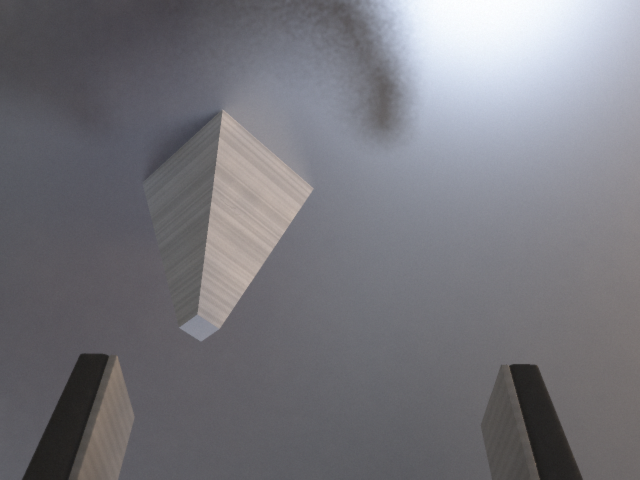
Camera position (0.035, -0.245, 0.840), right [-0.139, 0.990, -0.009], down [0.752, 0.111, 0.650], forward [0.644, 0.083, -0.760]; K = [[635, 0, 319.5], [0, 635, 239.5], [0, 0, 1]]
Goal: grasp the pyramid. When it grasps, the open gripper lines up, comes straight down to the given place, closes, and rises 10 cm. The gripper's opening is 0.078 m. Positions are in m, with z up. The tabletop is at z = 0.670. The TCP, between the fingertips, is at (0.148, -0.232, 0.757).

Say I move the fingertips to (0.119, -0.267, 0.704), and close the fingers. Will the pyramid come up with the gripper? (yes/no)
no
